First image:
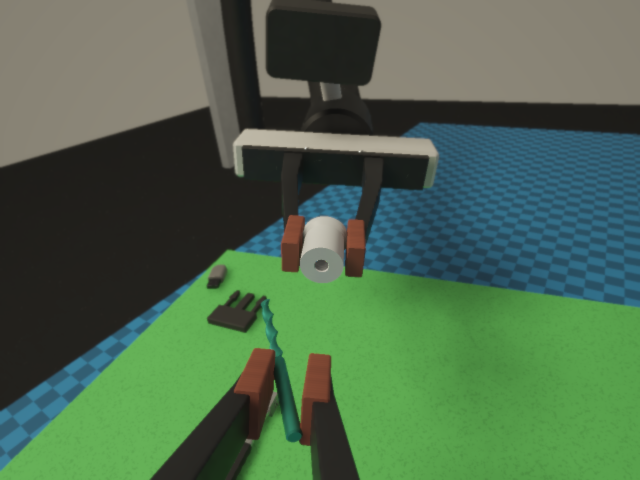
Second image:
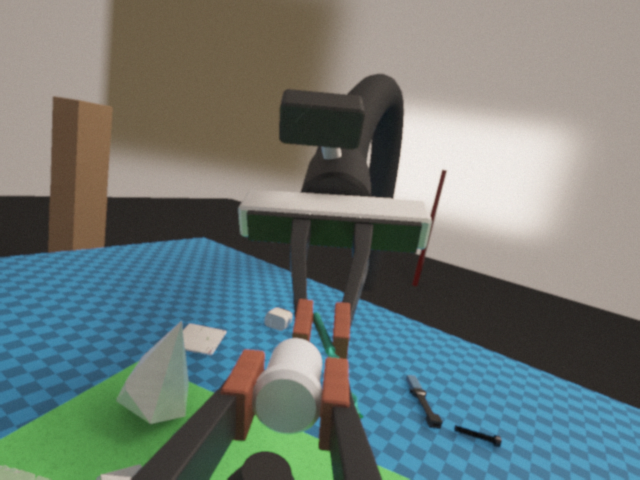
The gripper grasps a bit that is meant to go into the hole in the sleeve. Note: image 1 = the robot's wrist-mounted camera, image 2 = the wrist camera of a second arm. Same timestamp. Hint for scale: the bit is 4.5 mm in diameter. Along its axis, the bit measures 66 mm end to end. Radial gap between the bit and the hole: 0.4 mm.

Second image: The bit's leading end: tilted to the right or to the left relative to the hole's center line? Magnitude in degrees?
right, 18 deg
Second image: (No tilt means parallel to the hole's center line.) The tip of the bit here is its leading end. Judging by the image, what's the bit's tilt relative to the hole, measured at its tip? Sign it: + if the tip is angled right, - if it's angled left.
18°
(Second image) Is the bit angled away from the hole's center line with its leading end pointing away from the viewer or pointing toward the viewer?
away
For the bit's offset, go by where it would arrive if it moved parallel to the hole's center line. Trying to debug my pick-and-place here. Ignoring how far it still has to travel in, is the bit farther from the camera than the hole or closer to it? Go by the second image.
Farther
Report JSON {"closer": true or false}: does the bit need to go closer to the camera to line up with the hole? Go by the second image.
{"closer": true}
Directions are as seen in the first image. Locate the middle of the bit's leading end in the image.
[265, 302]
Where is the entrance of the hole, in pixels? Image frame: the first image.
[321, 265]
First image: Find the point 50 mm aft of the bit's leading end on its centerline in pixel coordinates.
[284, 391]
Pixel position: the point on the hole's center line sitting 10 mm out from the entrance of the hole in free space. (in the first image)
[319, 281]
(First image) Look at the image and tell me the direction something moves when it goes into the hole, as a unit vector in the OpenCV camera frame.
[0.10, -0.53, 0.84]
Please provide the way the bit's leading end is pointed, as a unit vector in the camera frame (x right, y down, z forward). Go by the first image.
[-0.22, -0.39, 0.89]
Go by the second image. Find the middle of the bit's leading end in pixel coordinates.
[358, 415]
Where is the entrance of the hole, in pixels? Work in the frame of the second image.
[296, 362]
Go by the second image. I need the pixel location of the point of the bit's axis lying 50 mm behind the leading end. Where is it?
[322, 333]
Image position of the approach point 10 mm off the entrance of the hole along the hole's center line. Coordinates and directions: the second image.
[299, 348]
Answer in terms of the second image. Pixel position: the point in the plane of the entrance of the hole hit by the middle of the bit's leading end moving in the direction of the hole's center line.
[358, 420]
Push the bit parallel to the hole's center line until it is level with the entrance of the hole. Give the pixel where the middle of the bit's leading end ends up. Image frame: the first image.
[266, 298]
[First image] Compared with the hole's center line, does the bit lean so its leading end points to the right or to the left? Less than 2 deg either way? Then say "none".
left
